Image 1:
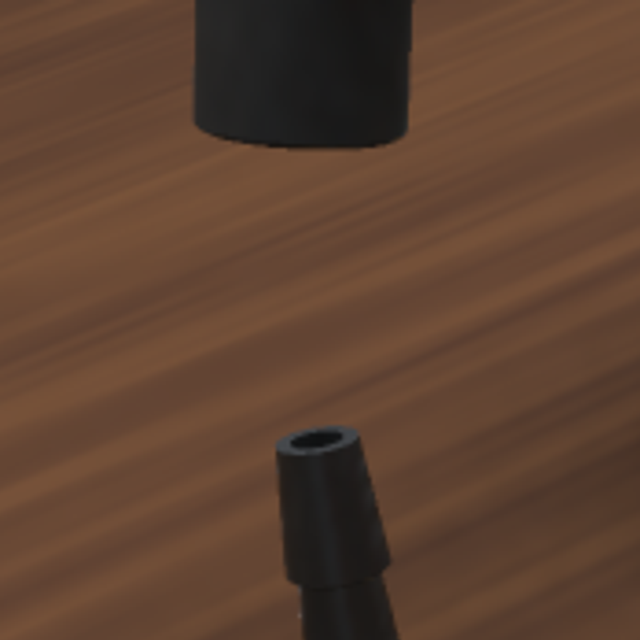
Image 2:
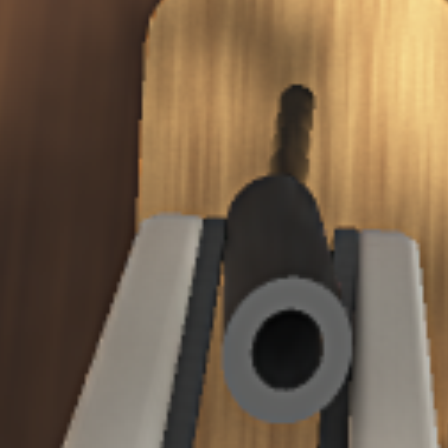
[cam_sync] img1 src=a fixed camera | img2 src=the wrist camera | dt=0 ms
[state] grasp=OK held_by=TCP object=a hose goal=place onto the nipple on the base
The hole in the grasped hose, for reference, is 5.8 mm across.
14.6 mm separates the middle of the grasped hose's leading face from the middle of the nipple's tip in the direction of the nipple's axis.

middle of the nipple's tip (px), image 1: [316, 440]
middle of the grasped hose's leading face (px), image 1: [300, 131]
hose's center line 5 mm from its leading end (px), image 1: [303, 26]
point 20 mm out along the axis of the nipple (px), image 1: [249, 38]
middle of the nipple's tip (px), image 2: [285, 192]
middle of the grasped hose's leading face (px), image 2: [272, 225]
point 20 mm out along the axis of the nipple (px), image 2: [274, 283]
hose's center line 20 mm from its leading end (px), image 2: [281, 295]
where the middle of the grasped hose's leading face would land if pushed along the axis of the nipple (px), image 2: [281, 165]
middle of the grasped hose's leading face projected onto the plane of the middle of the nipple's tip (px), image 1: [347, 418]
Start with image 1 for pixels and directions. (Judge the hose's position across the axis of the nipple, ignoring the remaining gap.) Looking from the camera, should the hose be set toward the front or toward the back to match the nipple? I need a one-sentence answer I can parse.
It should be set toward the front.
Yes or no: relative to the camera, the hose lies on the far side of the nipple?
Yes
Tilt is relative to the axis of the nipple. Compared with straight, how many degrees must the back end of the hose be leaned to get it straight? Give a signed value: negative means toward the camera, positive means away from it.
-3°
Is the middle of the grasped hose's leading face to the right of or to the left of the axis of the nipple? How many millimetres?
1.7 mm right
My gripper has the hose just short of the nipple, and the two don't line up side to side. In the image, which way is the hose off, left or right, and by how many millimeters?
Right, 1.7 mm
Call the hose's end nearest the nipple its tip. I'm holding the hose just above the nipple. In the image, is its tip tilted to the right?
No
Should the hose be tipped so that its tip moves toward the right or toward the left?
Its tip should move toward the right.
